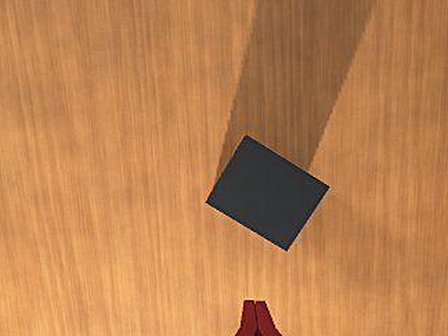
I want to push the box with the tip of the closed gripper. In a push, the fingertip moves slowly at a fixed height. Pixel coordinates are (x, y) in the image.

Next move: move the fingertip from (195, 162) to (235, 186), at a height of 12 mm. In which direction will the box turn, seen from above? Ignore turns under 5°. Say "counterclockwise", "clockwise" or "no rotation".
counterclockwise
